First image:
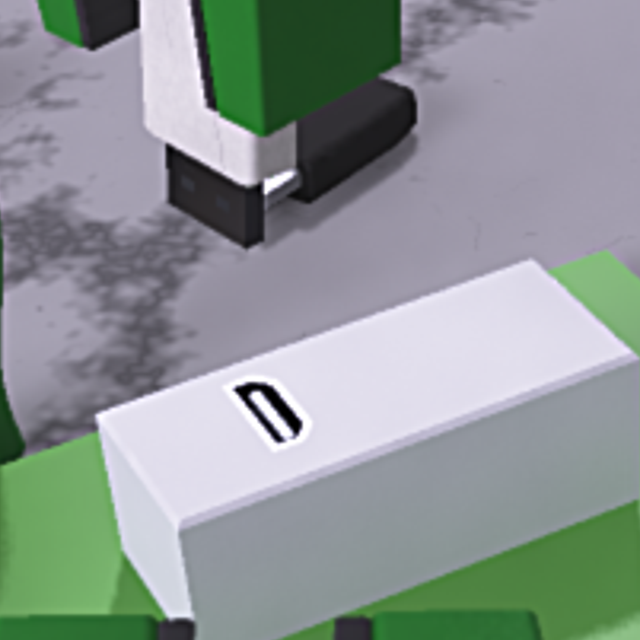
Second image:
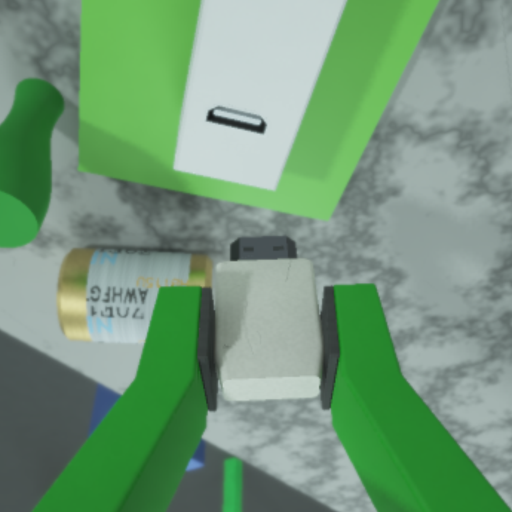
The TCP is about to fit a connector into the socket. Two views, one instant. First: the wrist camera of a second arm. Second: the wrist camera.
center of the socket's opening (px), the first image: (271,410)
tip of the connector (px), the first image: (221,221)
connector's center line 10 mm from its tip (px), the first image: (219,140)
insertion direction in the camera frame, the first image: [0.11, 0.71, 0.69]
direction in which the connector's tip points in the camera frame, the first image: [0.00, 0.75, 0.66]
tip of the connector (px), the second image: (262,243)
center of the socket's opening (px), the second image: (237,119)
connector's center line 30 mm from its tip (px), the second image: (269,353)
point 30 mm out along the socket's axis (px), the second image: (234,206)
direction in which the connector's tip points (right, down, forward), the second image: [-0.05, -0.73, 0.68]
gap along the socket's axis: 33.5 mm
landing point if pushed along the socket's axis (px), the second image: (261,145)
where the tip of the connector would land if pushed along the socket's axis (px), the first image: (255,455)
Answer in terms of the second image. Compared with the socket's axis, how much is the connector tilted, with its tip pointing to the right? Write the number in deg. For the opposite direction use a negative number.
-2
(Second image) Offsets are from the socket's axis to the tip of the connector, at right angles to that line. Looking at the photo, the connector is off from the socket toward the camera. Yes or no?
No
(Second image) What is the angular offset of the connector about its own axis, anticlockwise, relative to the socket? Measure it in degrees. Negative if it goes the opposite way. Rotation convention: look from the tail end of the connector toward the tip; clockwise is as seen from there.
16
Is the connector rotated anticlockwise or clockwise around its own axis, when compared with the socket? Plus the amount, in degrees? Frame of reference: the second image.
anticlockwise, 16°
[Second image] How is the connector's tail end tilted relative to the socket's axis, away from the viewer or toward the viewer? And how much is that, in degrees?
toward, 6°
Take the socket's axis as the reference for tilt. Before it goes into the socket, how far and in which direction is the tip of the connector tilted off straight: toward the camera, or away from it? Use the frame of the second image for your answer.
6° away from the camera
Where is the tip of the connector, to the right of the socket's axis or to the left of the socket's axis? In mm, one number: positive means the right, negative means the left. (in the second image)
6.0
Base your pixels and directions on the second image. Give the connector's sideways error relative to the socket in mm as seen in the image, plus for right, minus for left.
+6.0 mm
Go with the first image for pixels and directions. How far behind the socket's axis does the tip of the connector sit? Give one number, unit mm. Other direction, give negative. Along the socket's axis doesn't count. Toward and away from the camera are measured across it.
-9.0
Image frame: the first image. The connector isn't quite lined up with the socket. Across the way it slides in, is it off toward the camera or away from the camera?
toward
